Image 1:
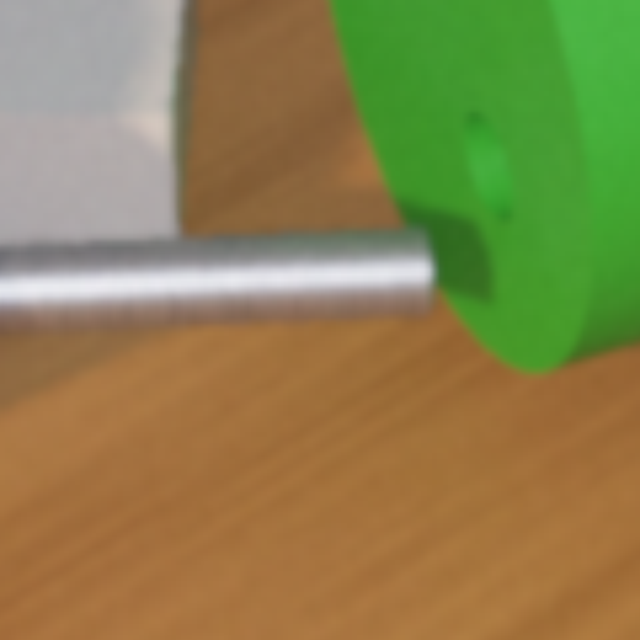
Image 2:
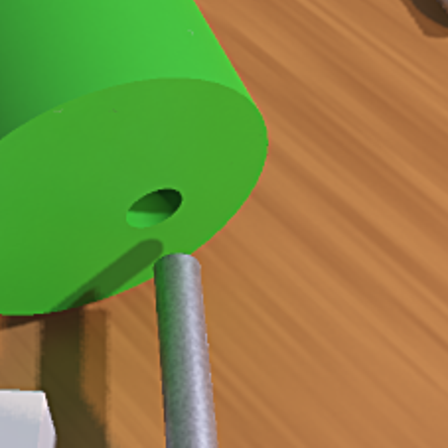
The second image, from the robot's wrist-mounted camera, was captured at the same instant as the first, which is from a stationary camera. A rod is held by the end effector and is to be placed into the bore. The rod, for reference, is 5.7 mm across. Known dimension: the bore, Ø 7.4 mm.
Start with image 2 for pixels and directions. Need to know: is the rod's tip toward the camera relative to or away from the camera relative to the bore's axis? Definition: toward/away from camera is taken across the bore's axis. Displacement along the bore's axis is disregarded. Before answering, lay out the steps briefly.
Image 2: tip at (176,264), bore at (154,208)
Image 1: tip at (429,271), bore at (489,166)
Let g be the gap along the axis, d the offset away from image 2's camera, and s the offset to the right in image 2
s ≈ -0.6 mm
In image 2 it looks 7.3 mm out along the axis: 0.86 g + 0.51 d = 7.3
In image 1 it looks 5.4 mm across the axis (down is positive): 0.85 d + 0.53 s = 5.4
Solving: g = 4.5 mm, d = 6.7 mm
Final answer: away

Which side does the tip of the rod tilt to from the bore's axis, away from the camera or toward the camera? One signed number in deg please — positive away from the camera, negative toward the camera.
6

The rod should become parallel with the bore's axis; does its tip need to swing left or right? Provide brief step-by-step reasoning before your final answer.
Tip at (176,264)
20 mm back along its center line: (189,419)
If it were straight, that would be at (246,408)
The difference has a component of 55.3 px left
At about 8.9 px/mm, that's 55.3 / 8.9 = 6.2 mm
Its tail end leans asin(6.2 / 20) = 18° that way, so its tip points right
Final answer: left
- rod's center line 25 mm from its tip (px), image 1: (41,288)
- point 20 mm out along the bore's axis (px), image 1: (200,252)
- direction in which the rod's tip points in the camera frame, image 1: [0.99, -0.04, 0.09]
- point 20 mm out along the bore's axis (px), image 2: (223,349)
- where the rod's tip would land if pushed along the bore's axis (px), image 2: (162,235)
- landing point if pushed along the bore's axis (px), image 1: (493,252)
